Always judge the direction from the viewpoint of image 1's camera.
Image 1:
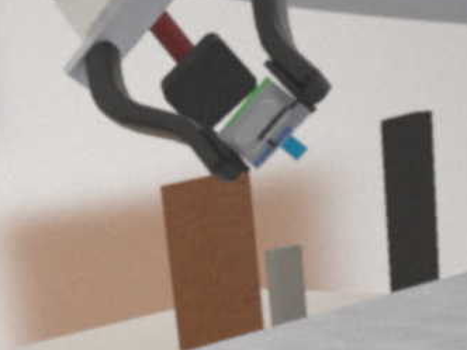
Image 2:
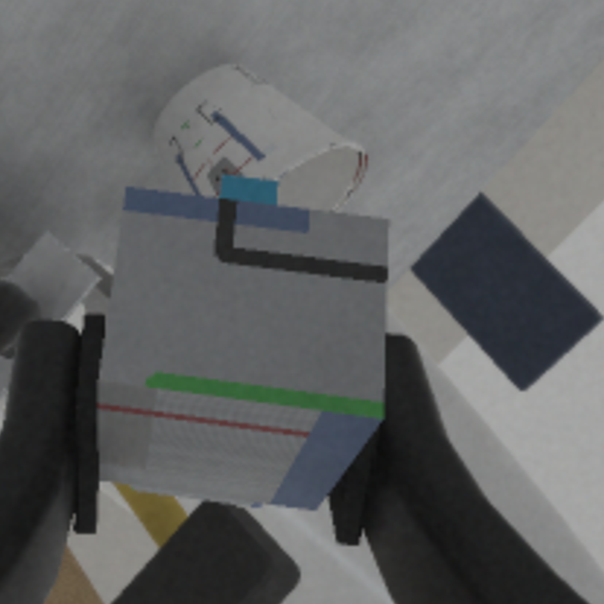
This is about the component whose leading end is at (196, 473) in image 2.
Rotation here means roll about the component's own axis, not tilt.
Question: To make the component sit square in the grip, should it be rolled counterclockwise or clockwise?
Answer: clockwise
